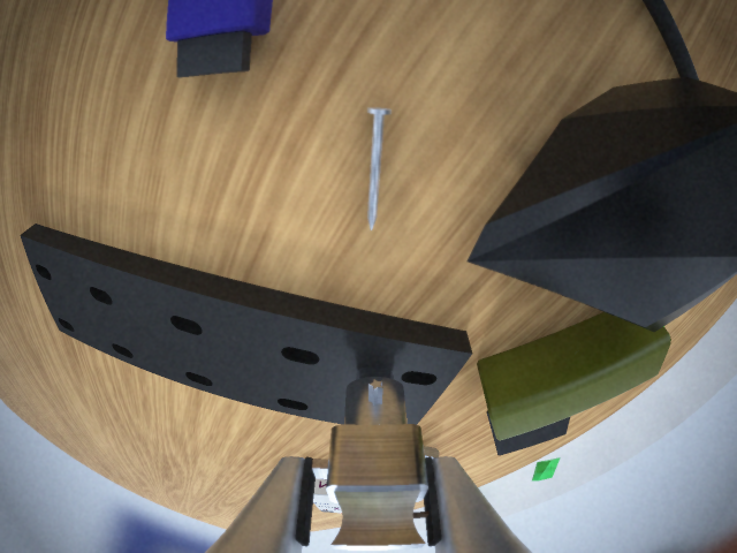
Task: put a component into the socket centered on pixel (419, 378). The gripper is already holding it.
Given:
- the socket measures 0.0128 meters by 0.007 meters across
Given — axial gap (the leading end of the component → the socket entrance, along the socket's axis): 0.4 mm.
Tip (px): (374, 373)
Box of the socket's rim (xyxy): [401, 371, 436, 385]
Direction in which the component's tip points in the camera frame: [0.00, -0.52, 0.85]
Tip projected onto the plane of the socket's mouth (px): (374, 372)
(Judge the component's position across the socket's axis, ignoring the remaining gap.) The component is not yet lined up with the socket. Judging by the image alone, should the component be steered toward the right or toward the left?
Toward the right
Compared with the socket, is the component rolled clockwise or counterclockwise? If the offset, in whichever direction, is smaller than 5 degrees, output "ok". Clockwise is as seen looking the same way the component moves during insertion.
Counterclockwise
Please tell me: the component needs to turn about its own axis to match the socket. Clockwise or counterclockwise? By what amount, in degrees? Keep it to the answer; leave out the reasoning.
15 degrees clockwise
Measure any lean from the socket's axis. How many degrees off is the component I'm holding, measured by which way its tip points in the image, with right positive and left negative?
-2°
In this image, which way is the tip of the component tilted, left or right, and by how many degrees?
Left, 2 degrees
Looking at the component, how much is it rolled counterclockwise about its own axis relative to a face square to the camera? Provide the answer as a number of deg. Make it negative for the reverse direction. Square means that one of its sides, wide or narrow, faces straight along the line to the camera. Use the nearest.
-2
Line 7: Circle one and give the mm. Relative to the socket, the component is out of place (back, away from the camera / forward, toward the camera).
Forward, toward the camera, 5.0 mm
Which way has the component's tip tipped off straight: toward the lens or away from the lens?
Away from the lens, by 4°.
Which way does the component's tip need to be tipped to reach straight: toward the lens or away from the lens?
Toward the lens, by 4°.
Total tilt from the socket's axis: 4 degrees
